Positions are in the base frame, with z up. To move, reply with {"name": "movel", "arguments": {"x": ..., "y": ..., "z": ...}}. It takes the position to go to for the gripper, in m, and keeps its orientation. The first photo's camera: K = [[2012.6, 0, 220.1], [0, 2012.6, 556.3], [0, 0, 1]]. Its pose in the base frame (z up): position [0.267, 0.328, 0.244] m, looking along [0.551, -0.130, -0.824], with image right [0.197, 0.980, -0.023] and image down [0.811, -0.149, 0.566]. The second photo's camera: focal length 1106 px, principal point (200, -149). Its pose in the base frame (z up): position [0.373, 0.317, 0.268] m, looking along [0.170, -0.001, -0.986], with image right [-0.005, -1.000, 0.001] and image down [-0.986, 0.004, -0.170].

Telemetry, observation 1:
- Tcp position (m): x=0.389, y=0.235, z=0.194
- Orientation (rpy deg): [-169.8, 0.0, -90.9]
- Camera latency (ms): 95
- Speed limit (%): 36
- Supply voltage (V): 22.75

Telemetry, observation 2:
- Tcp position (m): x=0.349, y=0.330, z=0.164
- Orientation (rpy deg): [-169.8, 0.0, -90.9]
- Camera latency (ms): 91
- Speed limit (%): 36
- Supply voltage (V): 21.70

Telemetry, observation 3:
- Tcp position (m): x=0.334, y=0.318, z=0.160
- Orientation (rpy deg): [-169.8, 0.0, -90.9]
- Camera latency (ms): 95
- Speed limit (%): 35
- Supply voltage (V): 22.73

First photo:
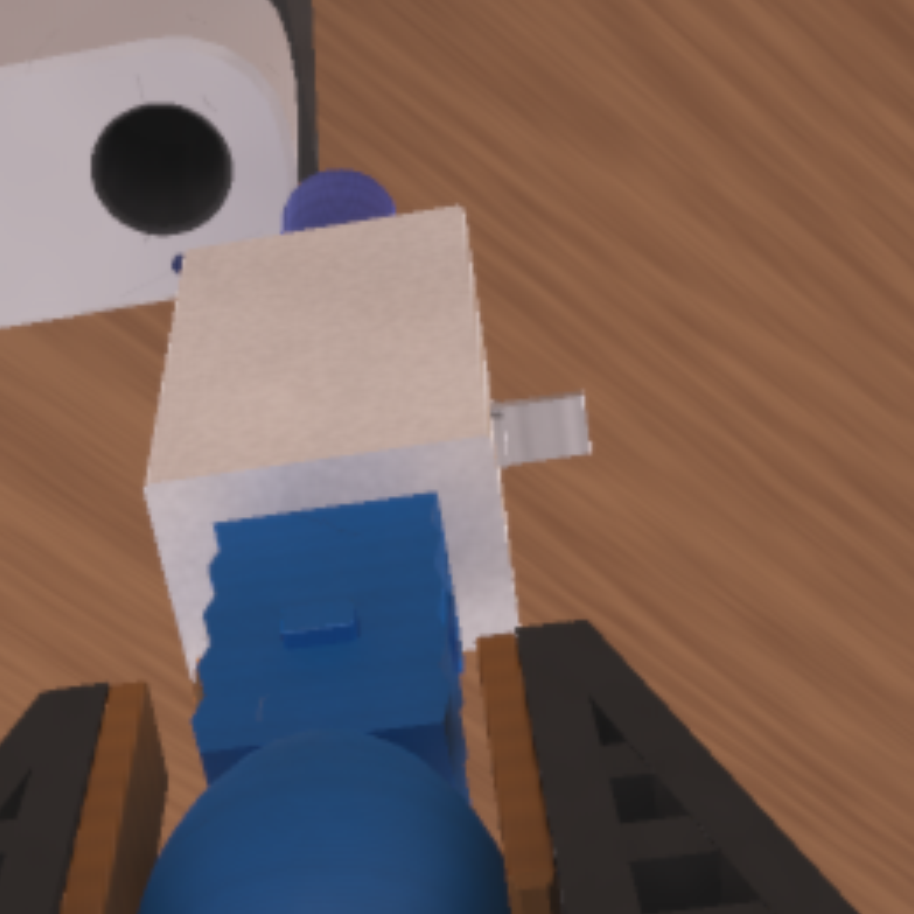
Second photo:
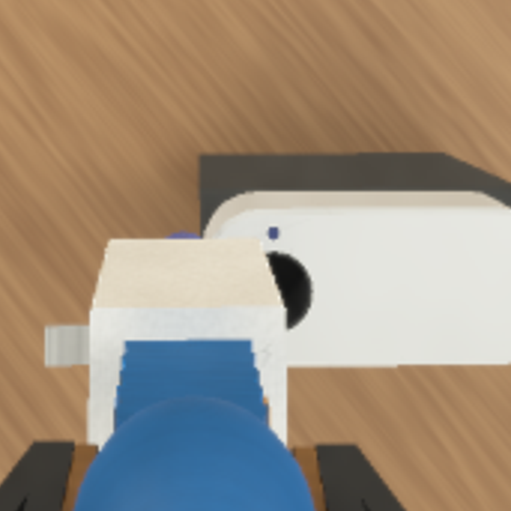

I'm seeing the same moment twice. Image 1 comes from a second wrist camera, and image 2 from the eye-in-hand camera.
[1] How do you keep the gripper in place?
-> {"name": "movel", "arguments": {"x": 0.334, "y": 0.318, "z": 0.160}}

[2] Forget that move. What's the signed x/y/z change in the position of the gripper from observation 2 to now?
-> x=-0.015, y=-0.012, z=-0.004

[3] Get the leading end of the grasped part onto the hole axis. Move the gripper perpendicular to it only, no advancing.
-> {"name": "movel", "arguments": {"x": 0.329, "y": 0.304, "z": 0.160}}
